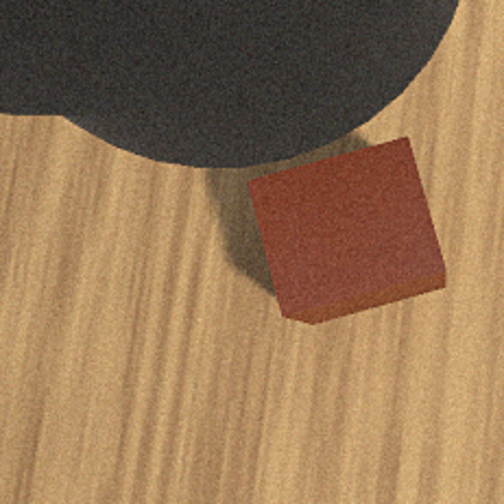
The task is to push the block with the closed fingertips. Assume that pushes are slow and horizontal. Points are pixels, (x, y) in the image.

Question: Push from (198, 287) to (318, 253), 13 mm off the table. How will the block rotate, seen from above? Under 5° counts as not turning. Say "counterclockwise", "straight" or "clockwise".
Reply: straight
